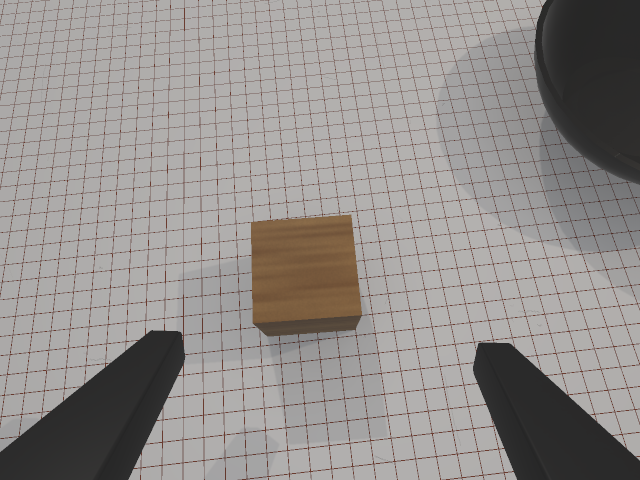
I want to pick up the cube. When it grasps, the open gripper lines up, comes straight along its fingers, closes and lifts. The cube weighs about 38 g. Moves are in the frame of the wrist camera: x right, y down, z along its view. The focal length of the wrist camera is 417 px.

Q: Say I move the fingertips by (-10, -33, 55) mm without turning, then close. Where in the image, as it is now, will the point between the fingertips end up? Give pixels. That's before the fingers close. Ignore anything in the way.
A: (301, 232)

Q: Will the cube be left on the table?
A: No
